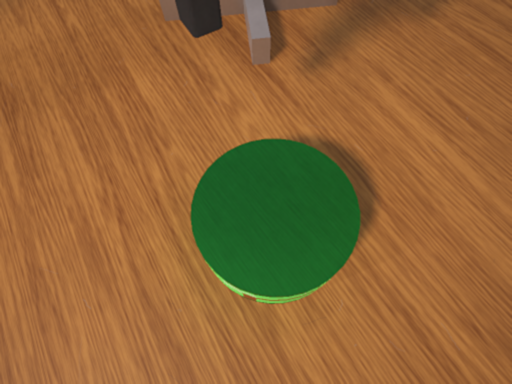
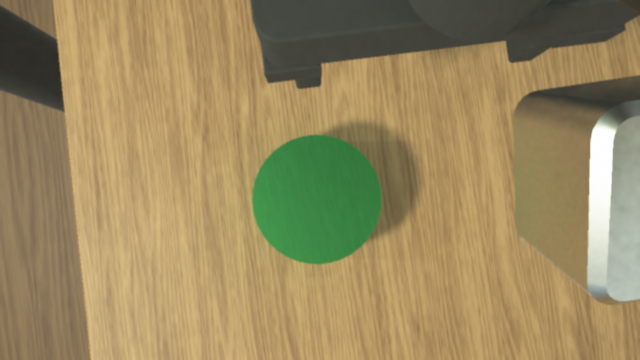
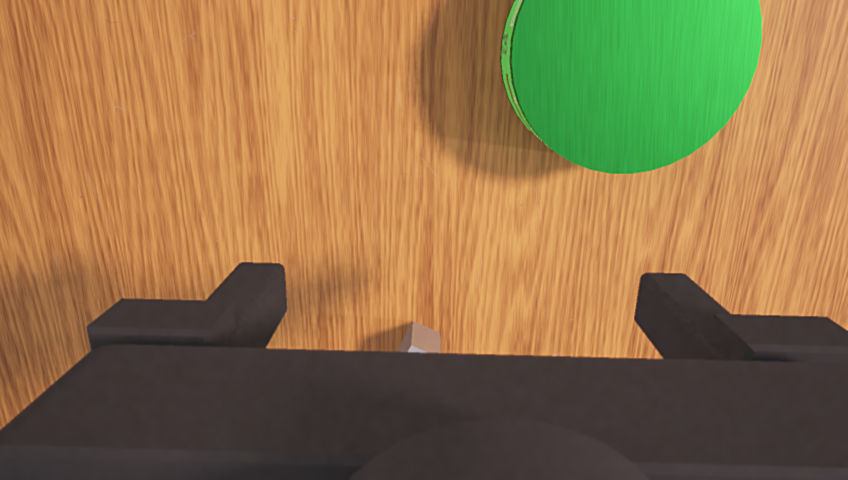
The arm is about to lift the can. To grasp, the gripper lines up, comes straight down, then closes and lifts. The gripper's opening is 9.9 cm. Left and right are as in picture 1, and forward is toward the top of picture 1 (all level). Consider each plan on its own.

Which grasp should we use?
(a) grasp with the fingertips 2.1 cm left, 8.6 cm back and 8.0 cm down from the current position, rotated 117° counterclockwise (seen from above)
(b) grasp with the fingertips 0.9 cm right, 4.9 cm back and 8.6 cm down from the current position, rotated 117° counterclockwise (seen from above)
(a)
